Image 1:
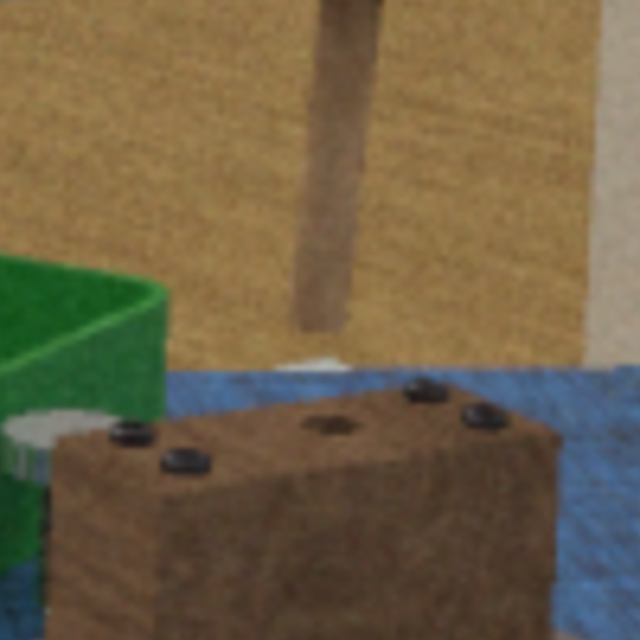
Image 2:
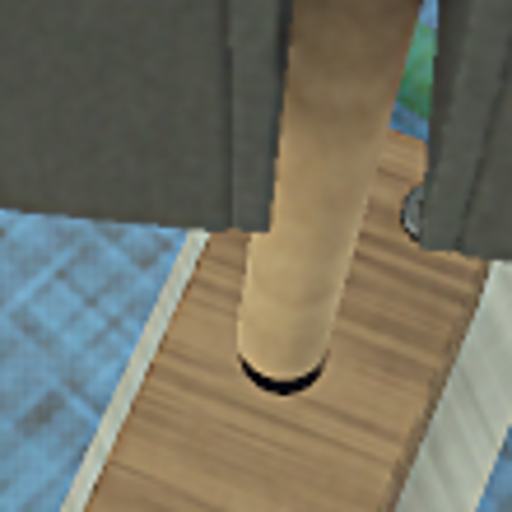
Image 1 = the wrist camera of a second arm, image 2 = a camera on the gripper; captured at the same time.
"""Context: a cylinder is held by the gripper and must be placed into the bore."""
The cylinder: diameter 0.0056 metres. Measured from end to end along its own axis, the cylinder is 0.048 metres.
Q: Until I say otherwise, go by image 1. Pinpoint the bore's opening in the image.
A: x=331, y=425
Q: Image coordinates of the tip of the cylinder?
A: x=315, y=324
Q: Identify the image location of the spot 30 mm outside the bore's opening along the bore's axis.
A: x=345, y=101
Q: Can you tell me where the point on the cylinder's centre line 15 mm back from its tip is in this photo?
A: x=333, y=163
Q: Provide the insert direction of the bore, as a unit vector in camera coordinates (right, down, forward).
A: [-0.04, 1.00, 0.08]
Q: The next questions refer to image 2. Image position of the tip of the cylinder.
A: x=282, y=336
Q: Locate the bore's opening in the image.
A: x=283, y=353
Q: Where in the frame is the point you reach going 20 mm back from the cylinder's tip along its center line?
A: x=317, y=174
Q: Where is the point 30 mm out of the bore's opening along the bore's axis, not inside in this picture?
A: x=297, y=126
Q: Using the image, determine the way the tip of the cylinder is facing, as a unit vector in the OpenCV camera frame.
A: [-0.11, 0.26, 0.96]
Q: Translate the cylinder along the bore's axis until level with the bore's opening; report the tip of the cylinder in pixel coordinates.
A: x=278, y=394
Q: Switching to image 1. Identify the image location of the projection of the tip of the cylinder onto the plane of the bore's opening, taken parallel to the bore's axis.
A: x=310, y=431
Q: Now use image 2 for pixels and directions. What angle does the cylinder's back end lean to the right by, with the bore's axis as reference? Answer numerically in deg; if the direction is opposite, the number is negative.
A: 3.7
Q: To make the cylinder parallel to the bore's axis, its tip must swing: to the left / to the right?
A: Right
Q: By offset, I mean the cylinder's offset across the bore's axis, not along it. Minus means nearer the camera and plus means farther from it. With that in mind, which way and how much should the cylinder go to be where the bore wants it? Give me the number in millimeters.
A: +3.0 mm
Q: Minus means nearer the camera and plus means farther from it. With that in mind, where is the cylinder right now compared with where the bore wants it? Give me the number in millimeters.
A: -3.0 mm
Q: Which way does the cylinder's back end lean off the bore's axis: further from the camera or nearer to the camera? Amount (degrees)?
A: 1.4° further
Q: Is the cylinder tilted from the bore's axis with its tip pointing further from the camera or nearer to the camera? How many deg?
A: 1.4° nearer
